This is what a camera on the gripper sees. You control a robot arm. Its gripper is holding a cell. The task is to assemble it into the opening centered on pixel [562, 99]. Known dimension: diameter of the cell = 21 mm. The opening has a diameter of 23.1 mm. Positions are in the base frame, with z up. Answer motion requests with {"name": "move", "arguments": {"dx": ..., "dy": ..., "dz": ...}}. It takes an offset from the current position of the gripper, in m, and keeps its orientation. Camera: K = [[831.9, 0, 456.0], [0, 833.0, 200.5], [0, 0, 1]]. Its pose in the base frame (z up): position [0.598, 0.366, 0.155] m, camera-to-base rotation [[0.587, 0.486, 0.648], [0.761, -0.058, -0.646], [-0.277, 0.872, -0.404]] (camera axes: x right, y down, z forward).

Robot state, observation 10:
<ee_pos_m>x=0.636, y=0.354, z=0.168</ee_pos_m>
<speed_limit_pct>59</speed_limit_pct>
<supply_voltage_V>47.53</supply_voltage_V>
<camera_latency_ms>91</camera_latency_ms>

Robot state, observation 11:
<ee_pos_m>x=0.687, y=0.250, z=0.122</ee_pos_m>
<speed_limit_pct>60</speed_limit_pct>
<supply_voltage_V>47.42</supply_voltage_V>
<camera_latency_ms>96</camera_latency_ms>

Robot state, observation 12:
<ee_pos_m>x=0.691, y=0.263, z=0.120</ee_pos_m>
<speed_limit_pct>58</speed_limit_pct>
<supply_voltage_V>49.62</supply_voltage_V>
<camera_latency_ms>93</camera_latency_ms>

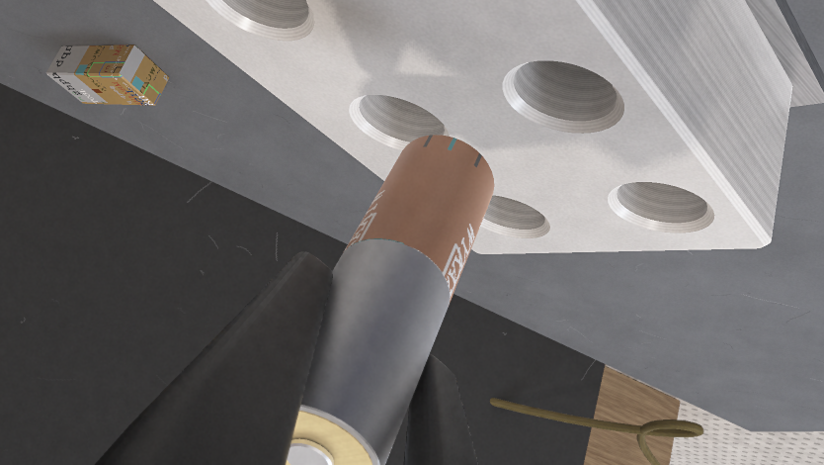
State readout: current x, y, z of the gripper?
x=0.691, y=0.263, z=0.120

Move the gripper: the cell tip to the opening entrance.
{"name": "move", "arguments": {"dx": 0.012, "dy": 0.015, "dz": -0.026}}
